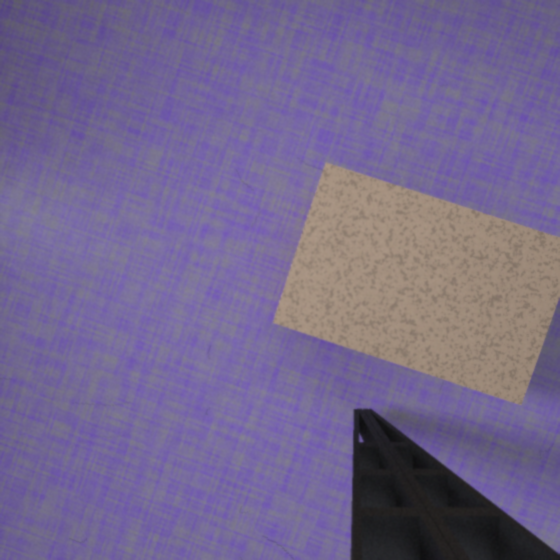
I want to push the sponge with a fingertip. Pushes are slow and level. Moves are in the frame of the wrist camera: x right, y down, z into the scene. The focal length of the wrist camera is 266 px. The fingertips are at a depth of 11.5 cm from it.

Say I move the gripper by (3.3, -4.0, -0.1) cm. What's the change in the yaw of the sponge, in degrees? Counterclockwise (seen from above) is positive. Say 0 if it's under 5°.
23
